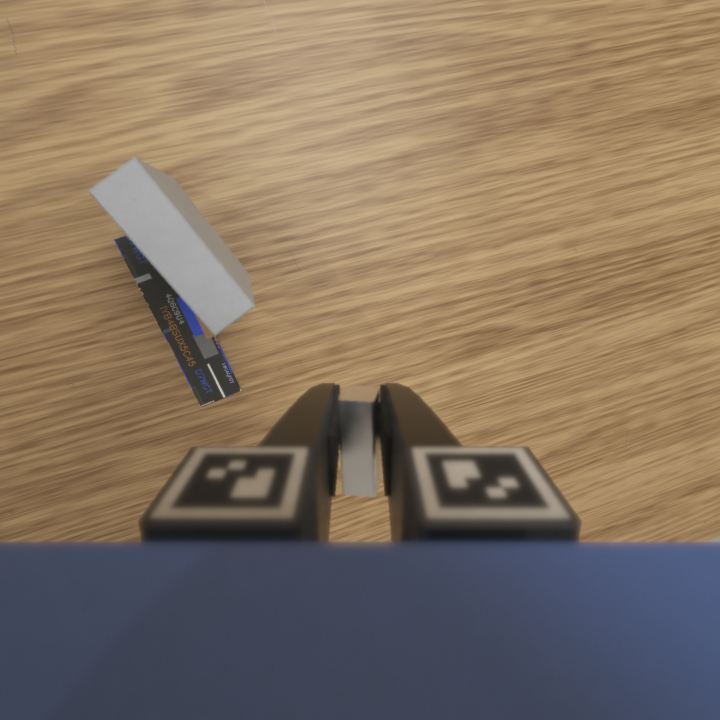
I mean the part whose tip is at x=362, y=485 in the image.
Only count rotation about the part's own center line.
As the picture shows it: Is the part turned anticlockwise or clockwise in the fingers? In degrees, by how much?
clockwise, 12 degrees
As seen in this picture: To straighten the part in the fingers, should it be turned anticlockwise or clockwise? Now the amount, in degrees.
anticlockwise, 12 degrees
